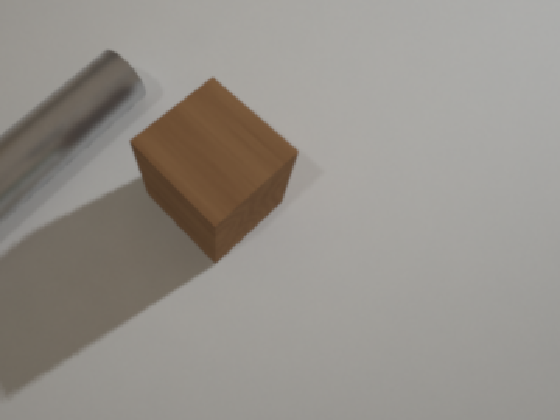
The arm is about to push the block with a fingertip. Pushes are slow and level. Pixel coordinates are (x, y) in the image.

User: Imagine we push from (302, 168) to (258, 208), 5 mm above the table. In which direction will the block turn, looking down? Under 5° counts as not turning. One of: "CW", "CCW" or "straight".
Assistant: CW
